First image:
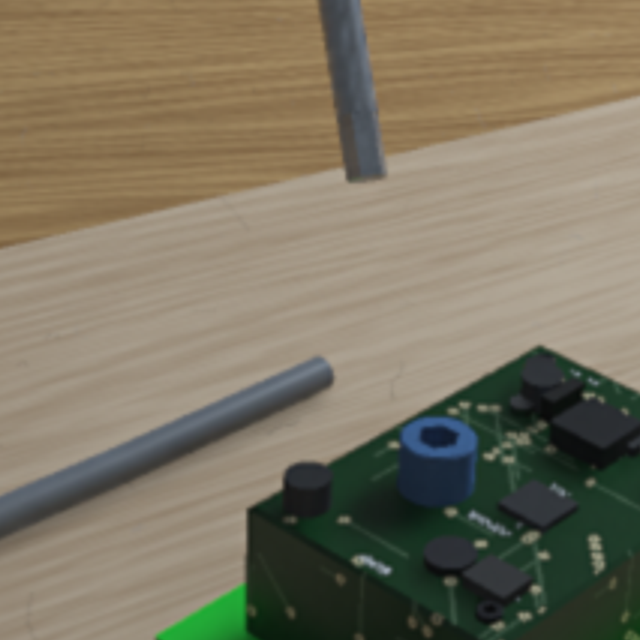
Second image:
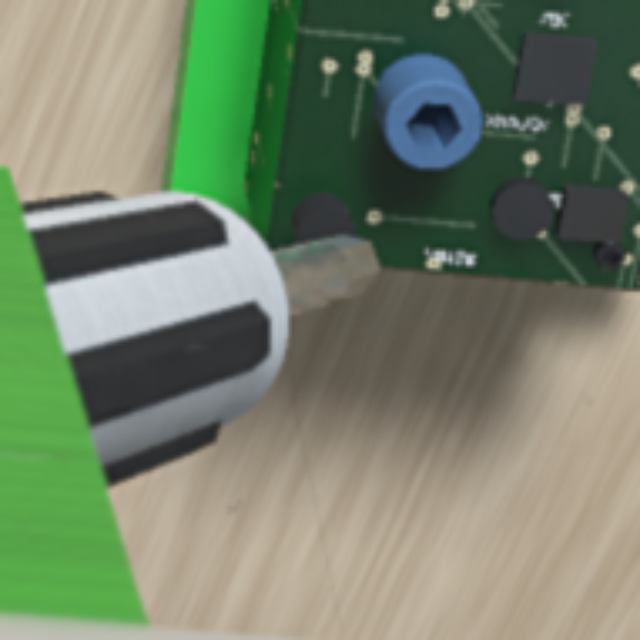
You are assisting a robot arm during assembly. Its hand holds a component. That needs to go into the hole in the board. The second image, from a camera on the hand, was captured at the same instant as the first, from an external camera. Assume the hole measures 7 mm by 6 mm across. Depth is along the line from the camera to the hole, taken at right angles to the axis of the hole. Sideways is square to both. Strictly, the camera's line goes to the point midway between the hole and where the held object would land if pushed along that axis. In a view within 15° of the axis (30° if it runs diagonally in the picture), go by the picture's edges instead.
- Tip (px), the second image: (353, 263)
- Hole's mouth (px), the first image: (438, 436)
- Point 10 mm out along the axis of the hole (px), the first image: (441, 380)
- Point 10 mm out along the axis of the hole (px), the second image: (450, 160)
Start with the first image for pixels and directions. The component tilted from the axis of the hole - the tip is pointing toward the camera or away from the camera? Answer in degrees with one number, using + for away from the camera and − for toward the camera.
-33
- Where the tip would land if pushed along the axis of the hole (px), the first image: (358, 399)
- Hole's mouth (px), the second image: (434, 126)
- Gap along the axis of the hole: 38.2 mm
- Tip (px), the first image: (367, 180)
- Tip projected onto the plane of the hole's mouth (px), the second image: (303, 123)
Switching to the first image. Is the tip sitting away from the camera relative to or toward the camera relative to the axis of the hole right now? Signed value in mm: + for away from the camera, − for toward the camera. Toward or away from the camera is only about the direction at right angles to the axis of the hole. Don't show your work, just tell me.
9.7
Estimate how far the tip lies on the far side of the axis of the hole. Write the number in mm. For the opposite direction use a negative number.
9.7
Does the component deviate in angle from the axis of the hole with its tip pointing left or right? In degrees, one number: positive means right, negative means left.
12
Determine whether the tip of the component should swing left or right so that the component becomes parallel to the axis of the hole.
Left
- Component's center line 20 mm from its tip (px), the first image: (346, 50)
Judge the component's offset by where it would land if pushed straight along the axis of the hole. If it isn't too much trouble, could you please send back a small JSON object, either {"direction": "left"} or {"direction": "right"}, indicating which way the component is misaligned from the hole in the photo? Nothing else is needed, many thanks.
{"direction": "left"}
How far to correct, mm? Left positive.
-12.6 mm
